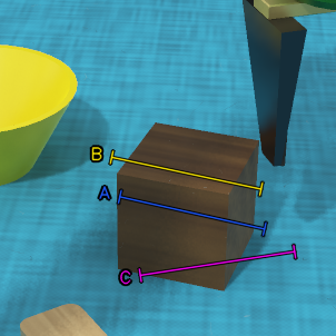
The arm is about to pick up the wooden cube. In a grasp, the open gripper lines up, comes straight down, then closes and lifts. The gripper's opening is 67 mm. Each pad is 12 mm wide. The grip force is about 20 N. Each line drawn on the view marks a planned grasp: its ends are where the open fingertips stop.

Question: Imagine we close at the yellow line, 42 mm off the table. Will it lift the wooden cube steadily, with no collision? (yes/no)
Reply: yes
